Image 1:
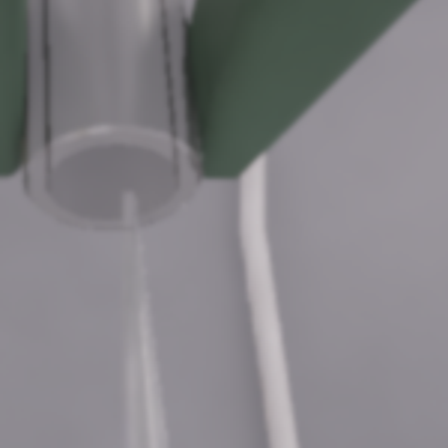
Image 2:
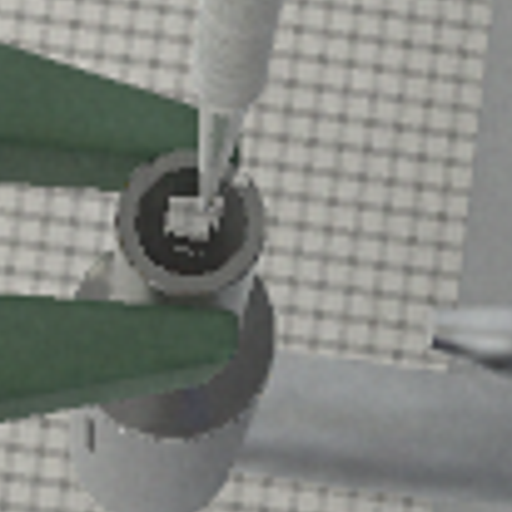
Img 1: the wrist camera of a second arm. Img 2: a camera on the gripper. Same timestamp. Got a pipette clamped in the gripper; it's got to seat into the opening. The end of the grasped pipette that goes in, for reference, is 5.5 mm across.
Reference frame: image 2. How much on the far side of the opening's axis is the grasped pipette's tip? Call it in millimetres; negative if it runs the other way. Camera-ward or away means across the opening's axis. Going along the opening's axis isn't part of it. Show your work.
Image 2: tip at [205, 207], opening at [191, 221]
Image 1: tip at [128, 194], opening at [112, 183]
Let g be the gap along the axis, d the offset away from image 2's camera, and s the offset to the right in image 2
s ≈ 1.3 mm
In image 2 it looks 1.8 mm out along the axis: 0.28 g + 0.96 d - 0.01 s = 1.8
In image 1 it looks 1.1 mm out along the axis: 0.82 g + 0.15 d + 0.55 s = 1.1
Solving: g = 0.1 mm, d = 1.9 mm
=> 1.9
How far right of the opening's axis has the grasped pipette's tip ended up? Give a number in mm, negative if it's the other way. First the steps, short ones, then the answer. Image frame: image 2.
Tip at [205, 207], opening at [191, 221]
Gap along the axis ≈ 0.2 mm
Pushed straight in, it lands at [205, 207]
Its miss has a component of 11.9 px right
Scale that way ≈ 9.15 px/mm
Offset = 11.9 / 9.15 = 1.3 mm
=> 1.3
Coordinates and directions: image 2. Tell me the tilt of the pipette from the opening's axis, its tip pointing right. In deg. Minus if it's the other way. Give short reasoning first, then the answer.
Tip at [205, 207]
50 mm back along its center line: [233, 47]
If it were straight, that would be at [236, 48]
The difference has a component of 3.3 px left
At about 11.45 px/mm, that's 3.3 / 11.45 = 0.3 mm
Its rear end leans asin(0.3 / 50) = 0° that way
=> 0
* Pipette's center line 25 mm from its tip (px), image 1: [143, 442]
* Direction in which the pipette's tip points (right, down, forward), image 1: [0.00, -0.84, 0.54]
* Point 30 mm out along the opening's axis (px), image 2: [206, 136]
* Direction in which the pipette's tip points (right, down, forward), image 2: [-0.03, 0.42, 0.91]
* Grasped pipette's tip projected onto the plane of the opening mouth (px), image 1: [128, 193]
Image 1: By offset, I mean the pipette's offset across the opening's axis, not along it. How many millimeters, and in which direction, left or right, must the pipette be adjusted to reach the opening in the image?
1.4 mm, left
